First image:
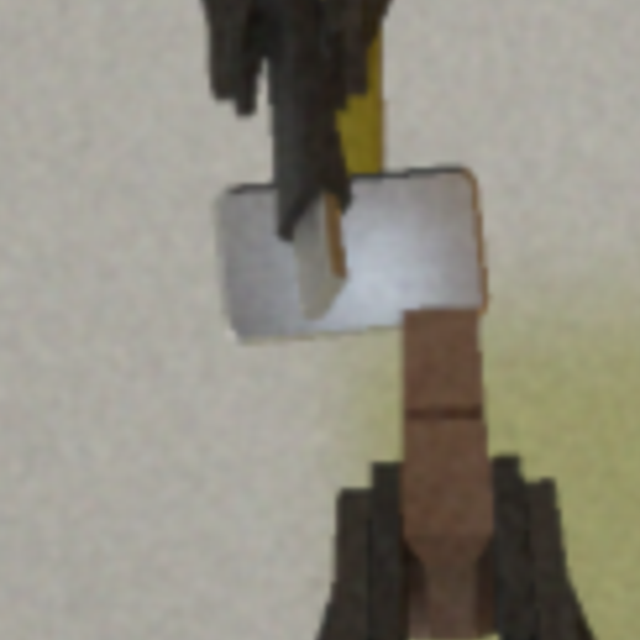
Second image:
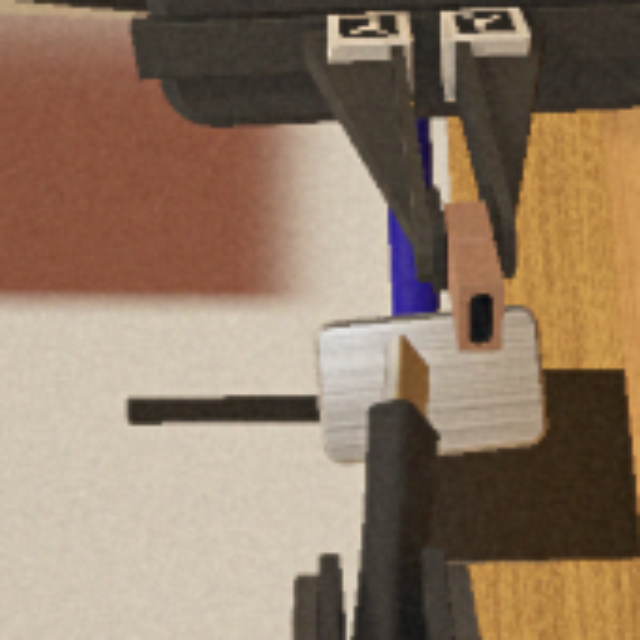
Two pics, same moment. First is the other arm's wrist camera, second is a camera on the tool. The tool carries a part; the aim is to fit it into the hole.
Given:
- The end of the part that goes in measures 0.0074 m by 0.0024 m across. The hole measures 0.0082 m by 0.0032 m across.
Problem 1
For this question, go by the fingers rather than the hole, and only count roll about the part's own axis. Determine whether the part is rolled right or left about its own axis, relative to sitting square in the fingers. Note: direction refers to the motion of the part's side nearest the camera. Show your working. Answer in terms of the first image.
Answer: Across its tip, its midline runs from [313, 296] to [336, 300]
Square in the fingers, that would run from [312, 300] to [337, 296]
So it's rolled about 28° right
Final answer: right
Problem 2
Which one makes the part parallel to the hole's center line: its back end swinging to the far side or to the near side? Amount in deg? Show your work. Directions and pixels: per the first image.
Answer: Tip at [324, 298]
30 mm back along its center line: [296, 70]
If it were straight, that would be at [334, 120]
The difference has a component of 55.3 px to the near side
At about 7.68 px/mm, that's 55.3 / 7.68 = 7.2 mm
Its back end leans asin(7.2 / 30) = 14° that way, so its tip points to the far side
Final answer: far side, 14°
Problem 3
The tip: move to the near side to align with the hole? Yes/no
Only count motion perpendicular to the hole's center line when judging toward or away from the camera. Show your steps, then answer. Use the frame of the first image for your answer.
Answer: Tip at [324, 298], hole at [441, 358]
Gap along the axis ≈ 18.1 mm
Pushed straight in, it lands at [316, 439]
Its miss has a component of 80.3 px to the far side
Scale that way ≈ 8.73 px/mm
Offset = 80.3 / 8.73 = 9.2 mm
Final answer: yes
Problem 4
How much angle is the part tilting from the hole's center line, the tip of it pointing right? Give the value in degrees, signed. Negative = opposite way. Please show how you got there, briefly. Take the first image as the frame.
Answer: Tip at [324, 298]
30 mm back along its center line: [296, 70]
If it were straight, that would be at [334, 120]
The difference has a component of 36.5 px left
At about 9.22 px/mm, that's 36.5 / 9.22 = 4.0 mm
Its back end leans asin(4.0 / 30) = 8° that way, so its tip points right
Final answer: 8
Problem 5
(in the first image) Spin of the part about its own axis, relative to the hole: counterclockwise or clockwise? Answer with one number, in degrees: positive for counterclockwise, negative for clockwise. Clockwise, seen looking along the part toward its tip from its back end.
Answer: 27
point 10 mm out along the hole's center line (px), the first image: [438, 278]
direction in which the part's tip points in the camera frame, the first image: [0.18, 0.75, -0.64]
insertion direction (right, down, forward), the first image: [0.06, 0.57, -0.82]
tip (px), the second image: [408, 353]
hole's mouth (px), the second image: [481, 319]
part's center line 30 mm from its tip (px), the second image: [392, 593]
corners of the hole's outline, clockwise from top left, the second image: [469, 294], [493, 293], [492, 343], [468, 344]
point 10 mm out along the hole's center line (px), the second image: [490, 364]
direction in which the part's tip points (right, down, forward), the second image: [0.05, -0.78, 0.63]
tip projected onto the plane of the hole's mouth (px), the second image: [400, 270]
